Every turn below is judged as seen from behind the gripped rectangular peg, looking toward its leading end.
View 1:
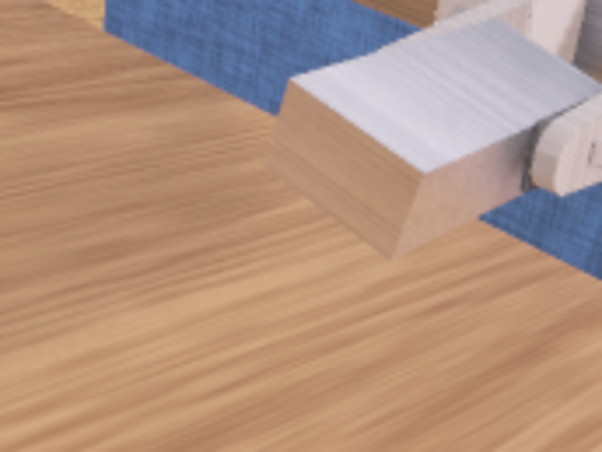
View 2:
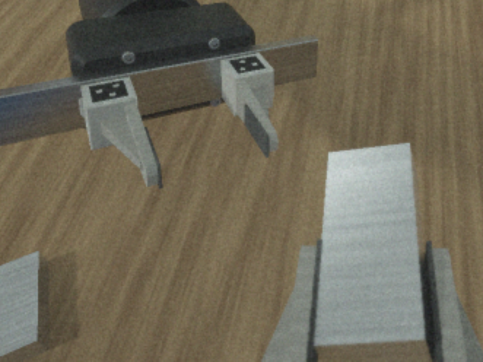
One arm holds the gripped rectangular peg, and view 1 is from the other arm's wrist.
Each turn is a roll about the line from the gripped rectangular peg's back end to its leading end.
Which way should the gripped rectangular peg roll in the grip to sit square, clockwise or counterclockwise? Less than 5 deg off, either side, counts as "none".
Clockwise

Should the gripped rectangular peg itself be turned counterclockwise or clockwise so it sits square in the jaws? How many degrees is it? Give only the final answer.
11 deg clockwise
